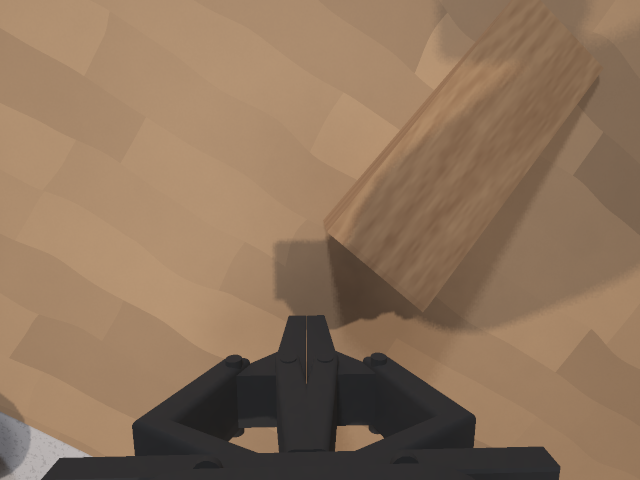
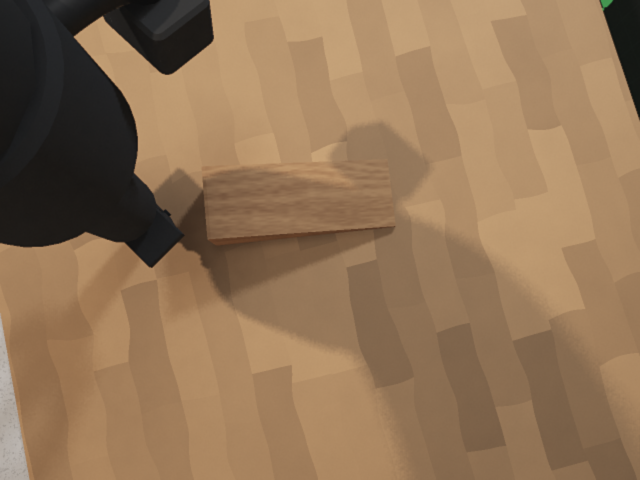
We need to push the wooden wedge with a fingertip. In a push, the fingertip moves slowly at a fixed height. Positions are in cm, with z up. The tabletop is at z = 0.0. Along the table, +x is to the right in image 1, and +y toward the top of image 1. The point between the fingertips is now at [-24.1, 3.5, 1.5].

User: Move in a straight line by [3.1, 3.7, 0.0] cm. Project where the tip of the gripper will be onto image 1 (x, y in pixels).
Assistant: [388, 239]

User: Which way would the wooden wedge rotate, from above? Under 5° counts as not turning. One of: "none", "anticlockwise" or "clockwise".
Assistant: none

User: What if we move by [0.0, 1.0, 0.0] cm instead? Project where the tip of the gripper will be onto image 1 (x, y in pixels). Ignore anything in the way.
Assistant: [306, 309]

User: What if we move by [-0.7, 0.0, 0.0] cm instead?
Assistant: [287, 334]

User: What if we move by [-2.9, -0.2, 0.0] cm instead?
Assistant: [232, 341]
